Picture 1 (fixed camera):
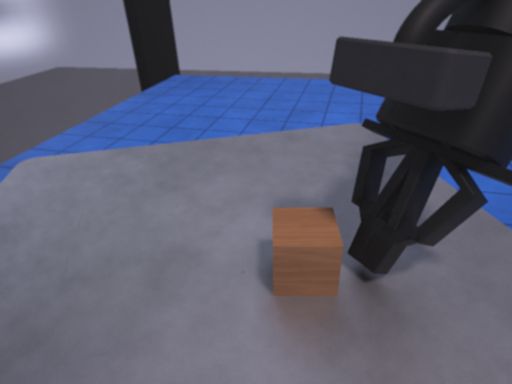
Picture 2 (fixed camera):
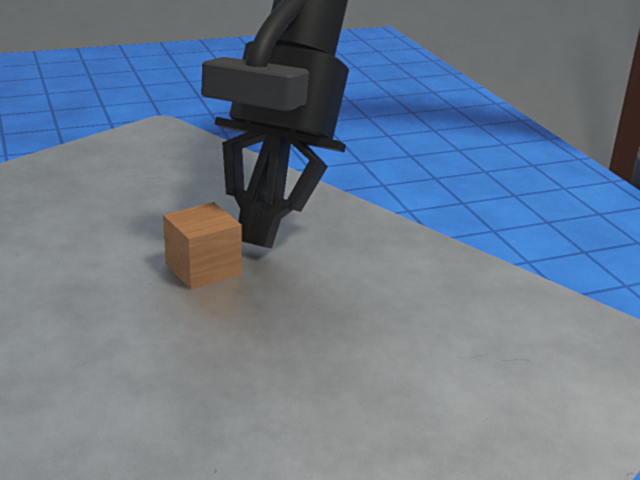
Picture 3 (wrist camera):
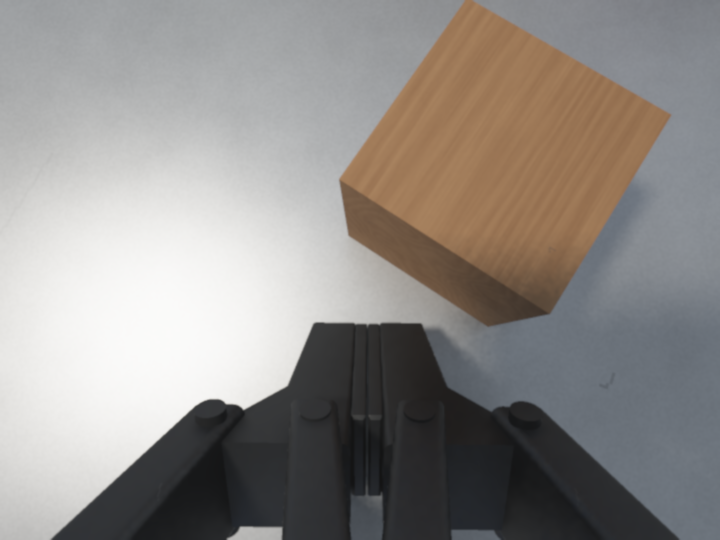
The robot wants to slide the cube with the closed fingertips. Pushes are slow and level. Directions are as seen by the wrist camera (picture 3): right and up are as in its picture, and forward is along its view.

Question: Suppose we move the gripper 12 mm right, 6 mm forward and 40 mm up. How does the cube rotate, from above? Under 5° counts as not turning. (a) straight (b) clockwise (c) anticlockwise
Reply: b
